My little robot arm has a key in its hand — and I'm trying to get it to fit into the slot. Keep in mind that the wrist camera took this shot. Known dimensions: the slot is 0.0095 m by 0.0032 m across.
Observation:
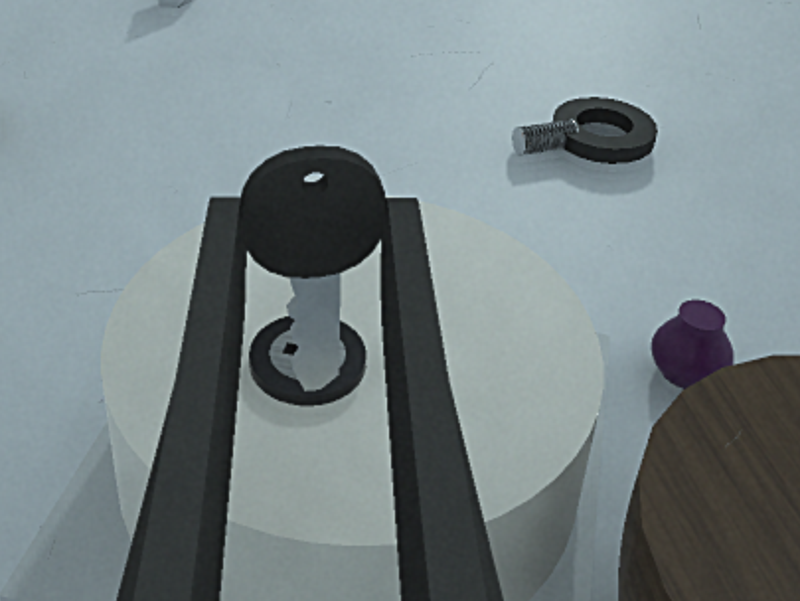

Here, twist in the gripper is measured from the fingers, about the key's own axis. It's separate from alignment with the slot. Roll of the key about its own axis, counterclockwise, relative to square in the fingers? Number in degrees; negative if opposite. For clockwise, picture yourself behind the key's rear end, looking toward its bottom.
8
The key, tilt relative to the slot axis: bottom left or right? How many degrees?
0°
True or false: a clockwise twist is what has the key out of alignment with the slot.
False
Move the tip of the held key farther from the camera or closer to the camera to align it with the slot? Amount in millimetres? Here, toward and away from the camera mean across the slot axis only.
19.4 mm farther
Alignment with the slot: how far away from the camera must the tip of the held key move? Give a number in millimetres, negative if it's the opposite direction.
19.4
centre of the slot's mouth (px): (307, 352)
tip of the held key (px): (311, 384)
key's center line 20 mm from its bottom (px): (312, 296)
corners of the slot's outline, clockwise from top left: (287, 342), (333, 352), (328, 363), (282, 353)
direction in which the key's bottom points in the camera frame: [-0.01, 0.85, 0.53]
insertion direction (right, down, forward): [-0.01, 0.85, 0.53]
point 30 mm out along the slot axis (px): (308, 229)
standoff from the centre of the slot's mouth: 10.9 mm
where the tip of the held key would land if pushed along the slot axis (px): (311, 428)
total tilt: 0°
